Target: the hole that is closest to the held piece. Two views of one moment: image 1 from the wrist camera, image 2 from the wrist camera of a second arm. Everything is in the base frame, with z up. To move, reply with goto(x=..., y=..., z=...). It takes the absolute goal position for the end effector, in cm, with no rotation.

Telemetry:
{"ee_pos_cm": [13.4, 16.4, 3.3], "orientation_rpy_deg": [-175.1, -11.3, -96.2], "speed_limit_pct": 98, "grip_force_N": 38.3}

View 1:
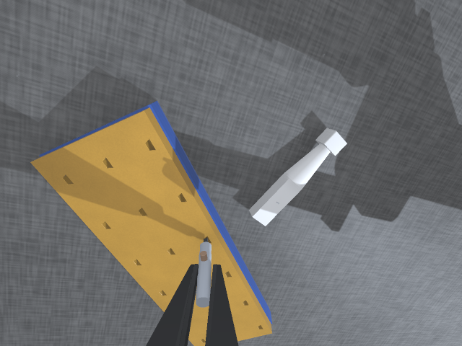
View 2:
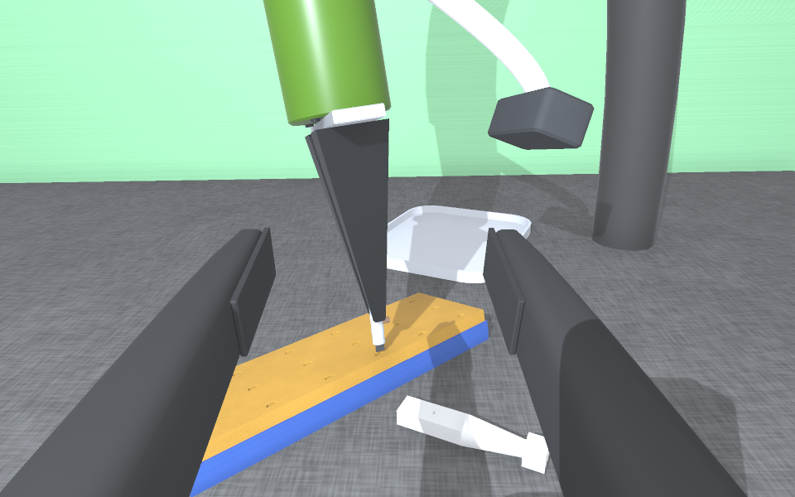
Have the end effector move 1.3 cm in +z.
goto(x=13.4, y=16.4, z=4.6)

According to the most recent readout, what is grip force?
38.3 N
